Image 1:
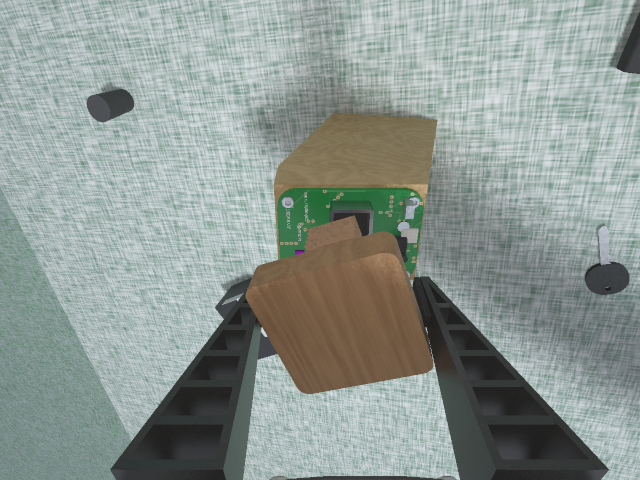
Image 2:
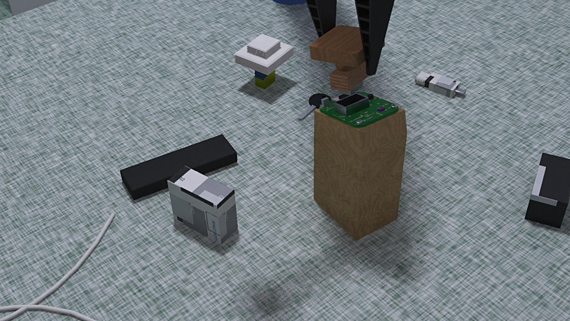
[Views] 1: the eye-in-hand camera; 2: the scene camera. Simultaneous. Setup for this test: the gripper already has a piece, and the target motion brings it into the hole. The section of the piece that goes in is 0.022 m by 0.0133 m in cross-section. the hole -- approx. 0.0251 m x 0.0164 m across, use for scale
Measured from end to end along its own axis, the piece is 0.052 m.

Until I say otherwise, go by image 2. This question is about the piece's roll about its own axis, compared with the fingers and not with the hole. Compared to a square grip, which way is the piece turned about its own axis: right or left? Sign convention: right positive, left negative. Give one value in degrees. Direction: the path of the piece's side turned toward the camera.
21
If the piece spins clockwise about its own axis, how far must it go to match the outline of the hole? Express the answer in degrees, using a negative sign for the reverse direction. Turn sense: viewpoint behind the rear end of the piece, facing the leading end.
21
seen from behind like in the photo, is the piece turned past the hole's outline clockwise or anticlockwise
anticlockwise
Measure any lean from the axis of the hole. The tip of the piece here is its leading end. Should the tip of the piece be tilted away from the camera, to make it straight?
No
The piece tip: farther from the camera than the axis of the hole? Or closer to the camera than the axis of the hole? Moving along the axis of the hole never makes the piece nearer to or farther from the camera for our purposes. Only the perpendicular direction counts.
closer
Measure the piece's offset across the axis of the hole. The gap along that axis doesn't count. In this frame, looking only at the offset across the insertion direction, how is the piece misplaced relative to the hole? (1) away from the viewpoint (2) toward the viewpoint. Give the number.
2
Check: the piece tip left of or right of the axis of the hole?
right
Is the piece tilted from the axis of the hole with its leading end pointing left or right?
left
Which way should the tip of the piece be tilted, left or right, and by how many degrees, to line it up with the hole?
Right, 3 degrees
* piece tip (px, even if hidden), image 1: (347, 250)
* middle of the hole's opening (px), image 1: (350, 237)
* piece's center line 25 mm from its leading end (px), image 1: (345, 284)
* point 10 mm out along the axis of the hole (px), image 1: (352, 248)
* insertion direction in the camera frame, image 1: [0.00, -0.51, 0.86]
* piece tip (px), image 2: (351, 89)
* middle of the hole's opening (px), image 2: (350, 100)
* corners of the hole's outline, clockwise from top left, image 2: (335, 102), (356, 93), (366, 97), (345, 106)
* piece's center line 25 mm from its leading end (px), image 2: (349, 65)
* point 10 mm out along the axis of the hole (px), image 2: (349, 90)
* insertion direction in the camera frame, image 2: [0.17, 0.87, 0.46]
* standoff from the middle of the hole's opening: 1.1 cm
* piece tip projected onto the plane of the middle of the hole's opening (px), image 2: (352, 100)
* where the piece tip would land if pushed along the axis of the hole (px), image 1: (345, 237)
